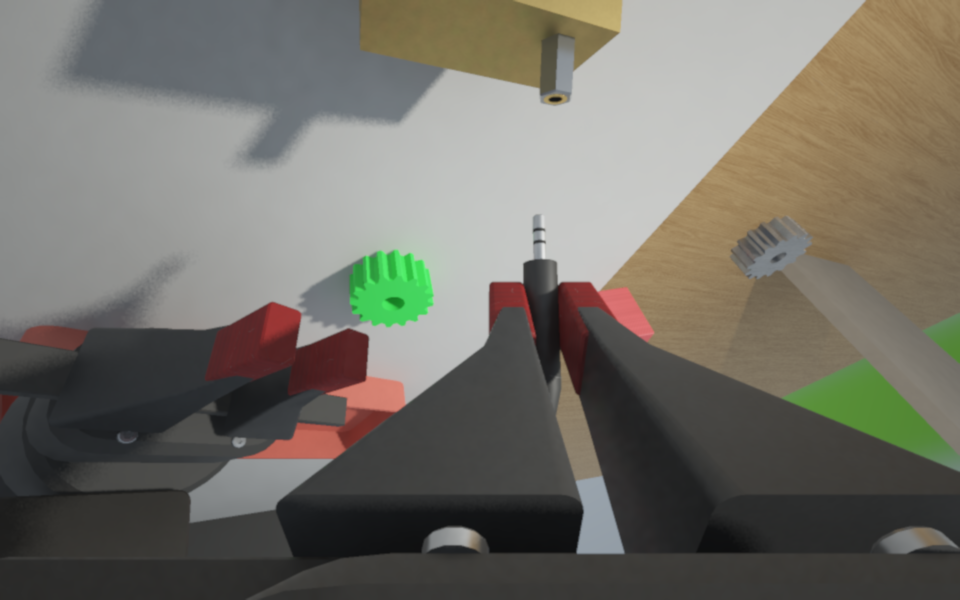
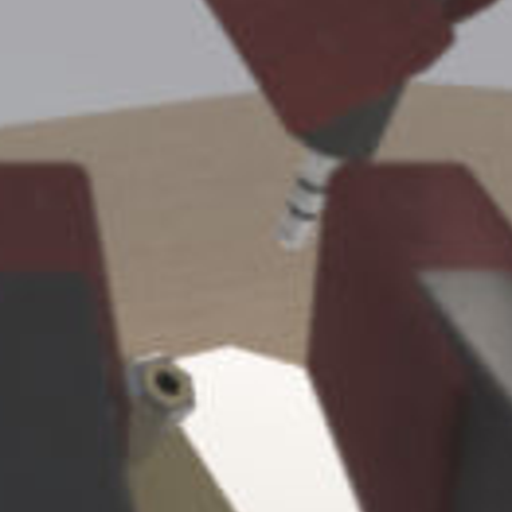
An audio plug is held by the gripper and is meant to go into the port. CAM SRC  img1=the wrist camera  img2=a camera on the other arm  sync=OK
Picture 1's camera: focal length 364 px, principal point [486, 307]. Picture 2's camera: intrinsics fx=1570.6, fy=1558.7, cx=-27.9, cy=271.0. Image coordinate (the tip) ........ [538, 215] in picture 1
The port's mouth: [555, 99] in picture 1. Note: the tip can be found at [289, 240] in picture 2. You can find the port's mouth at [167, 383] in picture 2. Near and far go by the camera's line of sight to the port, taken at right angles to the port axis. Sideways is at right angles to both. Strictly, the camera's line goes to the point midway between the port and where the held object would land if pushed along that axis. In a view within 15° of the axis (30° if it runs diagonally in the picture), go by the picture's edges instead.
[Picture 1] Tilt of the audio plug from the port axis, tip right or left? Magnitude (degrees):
4° left

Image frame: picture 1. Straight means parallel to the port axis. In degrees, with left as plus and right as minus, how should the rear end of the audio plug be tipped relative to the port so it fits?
+4°

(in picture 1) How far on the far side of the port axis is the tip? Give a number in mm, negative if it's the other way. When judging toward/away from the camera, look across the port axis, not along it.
-1.5

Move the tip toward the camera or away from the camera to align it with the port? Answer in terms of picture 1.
away

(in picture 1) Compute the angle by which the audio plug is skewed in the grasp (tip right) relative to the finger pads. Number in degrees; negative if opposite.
0

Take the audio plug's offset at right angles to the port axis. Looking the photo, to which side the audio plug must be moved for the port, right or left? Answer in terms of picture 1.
Right

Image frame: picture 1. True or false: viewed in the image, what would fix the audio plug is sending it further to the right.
True

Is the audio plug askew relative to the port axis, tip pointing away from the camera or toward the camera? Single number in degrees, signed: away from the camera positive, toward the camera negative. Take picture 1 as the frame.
17

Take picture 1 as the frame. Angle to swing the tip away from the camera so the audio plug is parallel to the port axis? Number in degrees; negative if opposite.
-17
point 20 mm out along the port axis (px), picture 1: [551, 175]
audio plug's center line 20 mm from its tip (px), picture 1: [540, 285]
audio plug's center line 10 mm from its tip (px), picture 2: [320, 166]
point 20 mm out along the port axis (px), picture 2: [254, 291]
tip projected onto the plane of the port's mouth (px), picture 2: [148, 390]
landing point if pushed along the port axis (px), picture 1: [543, 97]
